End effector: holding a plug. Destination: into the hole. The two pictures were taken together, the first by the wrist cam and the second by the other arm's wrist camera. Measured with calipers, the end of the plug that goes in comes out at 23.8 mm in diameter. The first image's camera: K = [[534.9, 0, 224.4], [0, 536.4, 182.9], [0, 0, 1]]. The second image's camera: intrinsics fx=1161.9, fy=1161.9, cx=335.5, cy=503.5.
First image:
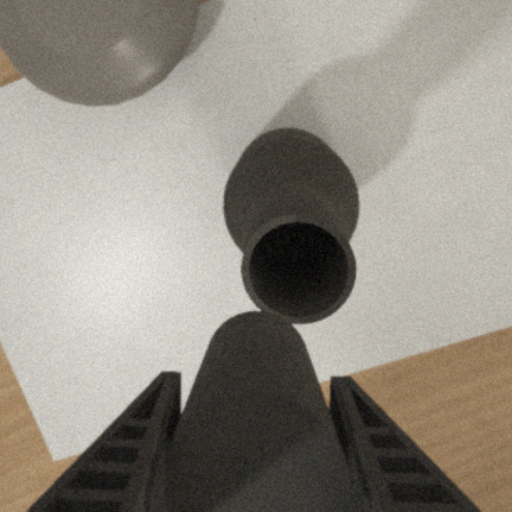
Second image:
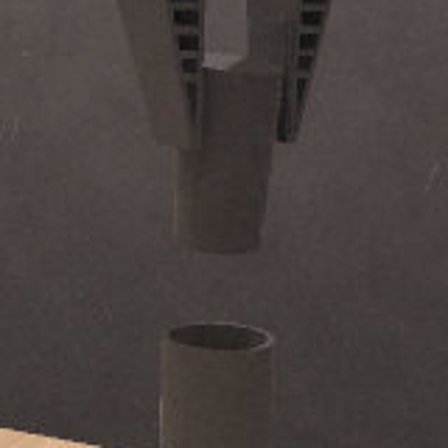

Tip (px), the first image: (257, 361)
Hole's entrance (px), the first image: (298, 270)
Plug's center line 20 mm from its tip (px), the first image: (256, 405)
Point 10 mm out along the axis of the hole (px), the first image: (299, 284)
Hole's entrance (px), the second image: (218, 336)
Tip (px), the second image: (217, 241)
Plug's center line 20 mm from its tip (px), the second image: (223, 161)
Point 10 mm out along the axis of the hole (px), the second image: (220, 296)
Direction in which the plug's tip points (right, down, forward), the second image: [-0.12, 0.87, 0.48]
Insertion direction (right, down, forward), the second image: [-0.07, 0.92, 0.38]
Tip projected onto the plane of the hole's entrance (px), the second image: (215, 319)
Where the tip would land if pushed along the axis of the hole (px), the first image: (260, 322)
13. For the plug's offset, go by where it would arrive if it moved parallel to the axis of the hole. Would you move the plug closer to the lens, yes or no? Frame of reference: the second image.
Yes
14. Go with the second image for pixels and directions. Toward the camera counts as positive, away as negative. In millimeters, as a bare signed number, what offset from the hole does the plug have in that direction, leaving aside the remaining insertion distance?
-17
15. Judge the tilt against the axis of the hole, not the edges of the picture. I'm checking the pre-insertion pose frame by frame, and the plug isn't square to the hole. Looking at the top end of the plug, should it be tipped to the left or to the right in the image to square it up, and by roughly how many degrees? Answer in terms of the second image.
To the left, about 3°
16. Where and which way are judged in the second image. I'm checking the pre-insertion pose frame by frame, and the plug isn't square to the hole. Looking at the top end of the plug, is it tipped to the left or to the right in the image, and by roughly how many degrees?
To the right, about 3°
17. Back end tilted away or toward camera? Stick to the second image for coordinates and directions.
toward
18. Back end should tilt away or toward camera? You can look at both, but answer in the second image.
away
